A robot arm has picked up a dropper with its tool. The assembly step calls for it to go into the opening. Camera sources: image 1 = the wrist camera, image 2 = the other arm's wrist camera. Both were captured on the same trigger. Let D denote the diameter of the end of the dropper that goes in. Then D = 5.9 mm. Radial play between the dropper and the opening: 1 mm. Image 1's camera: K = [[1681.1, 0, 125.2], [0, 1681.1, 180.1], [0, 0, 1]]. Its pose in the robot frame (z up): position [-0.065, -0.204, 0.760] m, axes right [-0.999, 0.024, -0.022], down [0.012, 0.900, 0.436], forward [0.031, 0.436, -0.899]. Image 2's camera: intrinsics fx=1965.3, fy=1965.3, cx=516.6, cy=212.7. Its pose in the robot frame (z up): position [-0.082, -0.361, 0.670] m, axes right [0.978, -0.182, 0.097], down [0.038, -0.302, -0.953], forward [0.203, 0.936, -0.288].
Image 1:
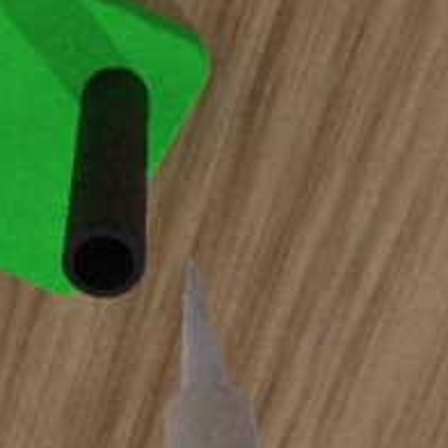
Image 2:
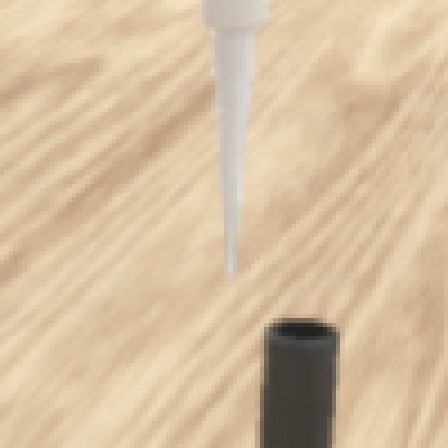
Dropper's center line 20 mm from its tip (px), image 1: (200, 343)
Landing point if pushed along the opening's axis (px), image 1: (189, 224)
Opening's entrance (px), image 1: (103, 263)
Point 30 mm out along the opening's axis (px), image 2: (317, 124)
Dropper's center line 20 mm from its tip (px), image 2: (232, 134)
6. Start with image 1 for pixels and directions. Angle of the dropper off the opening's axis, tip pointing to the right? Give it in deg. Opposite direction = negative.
-2
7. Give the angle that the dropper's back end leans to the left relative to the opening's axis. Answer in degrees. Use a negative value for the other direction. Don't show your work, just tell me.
-2
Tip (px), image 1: (190, 261)
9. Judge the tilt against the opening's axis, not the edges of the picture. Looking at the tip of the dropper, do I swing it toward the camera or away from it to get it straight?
Toward
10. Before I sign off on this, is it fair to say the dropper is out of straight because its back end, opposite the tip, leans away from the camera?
No
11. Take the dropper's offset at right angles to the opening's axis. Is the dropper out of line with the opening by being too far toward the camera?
Yes
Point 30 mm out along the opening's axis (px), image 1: (94, 392)
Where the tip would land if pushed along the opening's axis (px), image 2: (225, 342)
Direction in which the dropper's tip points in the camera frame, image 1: [-0.02, -0.40, 0.91]
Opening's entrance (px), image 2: (303, 330)
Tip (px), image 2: (229, 274)
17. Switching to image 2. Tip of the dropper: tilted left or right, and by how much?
Right by 2°
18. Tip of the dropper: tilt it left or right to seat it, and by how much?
Left by 2°
